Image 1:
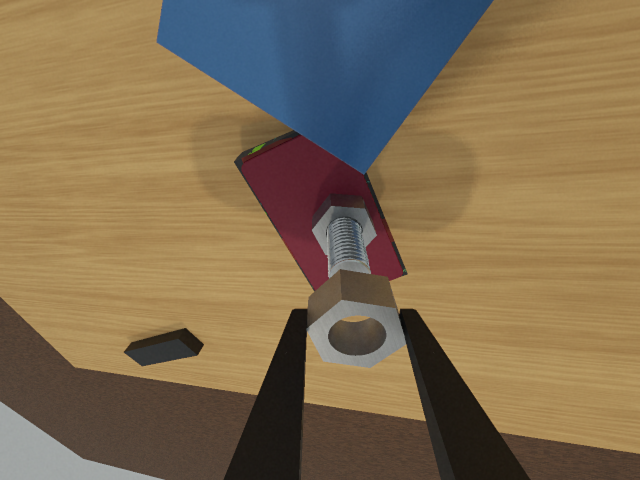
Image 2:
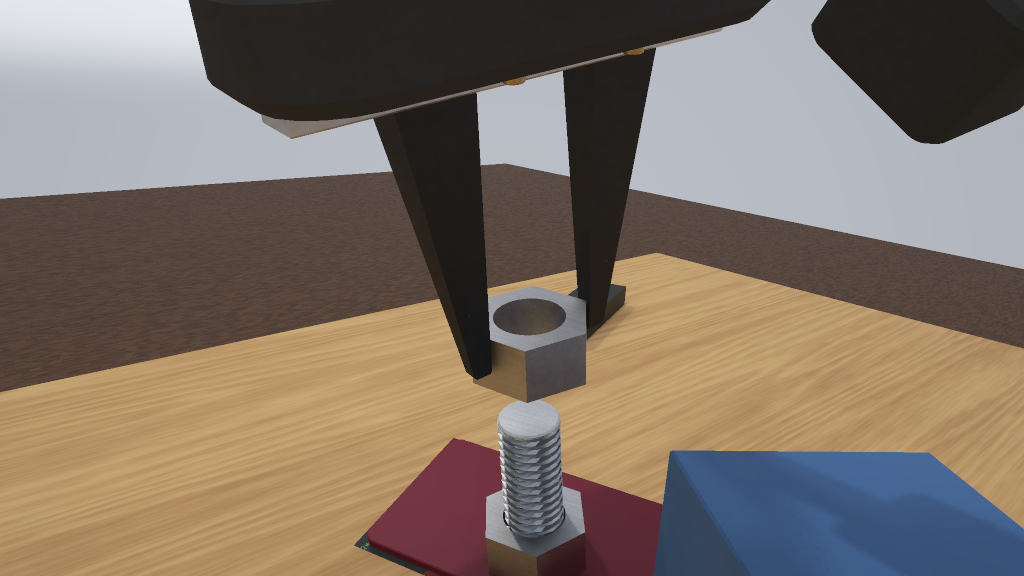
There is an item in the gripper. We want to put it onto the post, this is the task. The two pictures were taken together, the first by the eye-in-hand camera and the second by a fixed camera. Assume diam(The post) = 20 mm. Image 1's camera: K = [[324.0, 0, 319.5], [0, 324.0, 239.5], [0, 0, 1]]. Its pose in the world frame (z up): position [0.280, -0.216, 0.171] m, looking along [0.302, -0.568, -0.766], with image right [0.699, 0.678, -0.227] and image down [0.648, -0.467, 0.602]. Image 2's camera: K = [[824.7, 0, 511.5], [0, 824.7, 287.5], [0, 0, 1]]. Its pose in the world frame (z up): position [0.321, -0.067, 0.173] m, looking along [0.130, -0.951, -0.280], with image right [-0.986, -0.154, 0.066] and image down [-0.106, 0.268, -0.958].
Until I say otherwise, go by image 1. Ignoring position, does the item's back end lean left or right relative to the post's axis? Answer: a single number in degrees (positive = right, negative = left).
-1.2
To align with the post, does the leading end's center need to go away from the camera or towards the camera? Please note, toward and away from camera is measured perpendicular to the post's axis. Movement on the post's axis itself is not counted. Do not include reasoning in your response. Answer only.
away
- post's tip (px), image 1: (349, 277)
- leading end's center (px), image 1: (353, 303)
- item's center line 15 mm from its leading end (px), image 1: (356, 332)
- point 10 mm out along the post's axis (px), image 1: (351, 291)
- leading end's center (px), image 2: (531, 366)
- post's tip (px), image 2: (528, 417)
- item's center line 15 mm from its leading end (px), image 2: (529, 322)
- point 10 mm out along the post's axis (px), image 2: (526, 390)
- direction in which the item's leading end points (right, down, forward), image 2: [0.04, 0.88, 0.47]
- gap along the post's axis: 20.2 mm
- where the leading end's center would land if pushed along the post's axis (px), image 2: (534, 421)
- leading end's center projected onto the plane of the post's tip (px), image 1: (349, 272)
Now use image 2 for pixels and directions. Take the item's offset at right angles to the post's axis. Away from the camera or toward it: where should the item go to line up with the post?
Away from it
